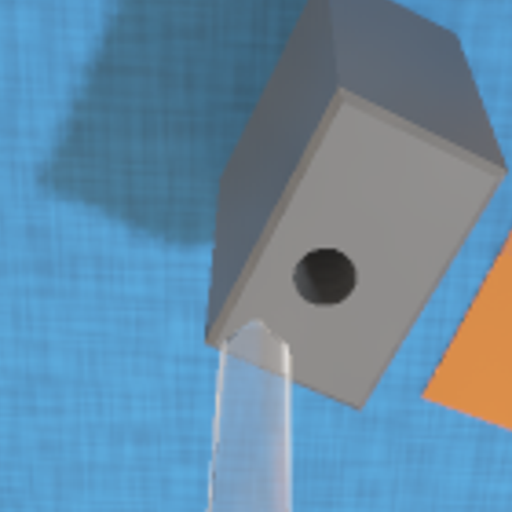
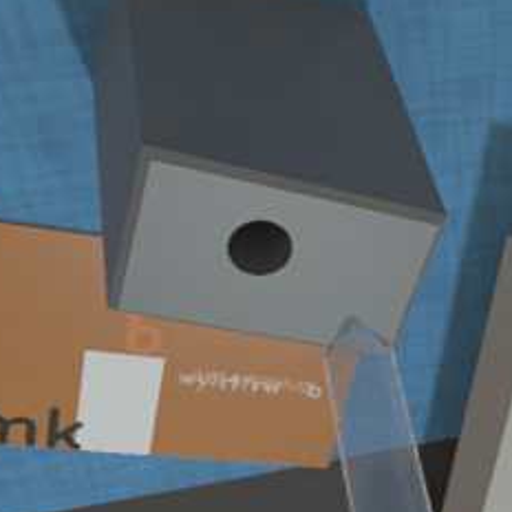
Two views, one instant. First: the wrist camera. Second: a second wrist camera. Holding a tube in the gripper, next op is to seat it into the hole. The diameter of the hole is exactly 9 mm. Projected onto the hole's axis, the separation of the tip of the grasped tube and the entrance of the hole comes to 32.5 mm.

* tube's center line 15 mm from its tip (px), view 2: (368, 404)
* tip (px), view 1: (256, 327)
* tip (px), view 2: (351, 322)
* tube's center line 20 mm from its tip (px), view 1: (252, 420)
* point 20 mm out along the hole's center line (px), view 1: (329, 344)
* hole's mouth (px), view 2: (260, 248)
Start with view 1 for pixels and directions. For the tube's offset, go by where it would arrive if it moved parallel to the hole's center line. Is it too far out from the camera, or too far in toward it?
Too far in toward the camera, 9.2 mm.
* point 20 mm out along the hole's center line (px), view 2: (278, 335)
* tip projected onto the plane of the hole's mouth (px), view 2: (312, 177)
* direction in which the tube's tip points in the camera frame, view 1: [0.00, -0.58, 0.81]
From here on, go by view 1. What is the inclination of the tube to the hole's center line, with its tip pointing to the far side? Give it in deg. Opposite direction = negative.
-2
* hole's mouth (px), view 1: (325, 277)
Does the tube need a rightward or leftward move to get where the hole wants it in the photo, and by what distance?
Rightward, 9.0 mm
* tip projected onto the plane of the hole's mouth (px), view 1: (259, 217)
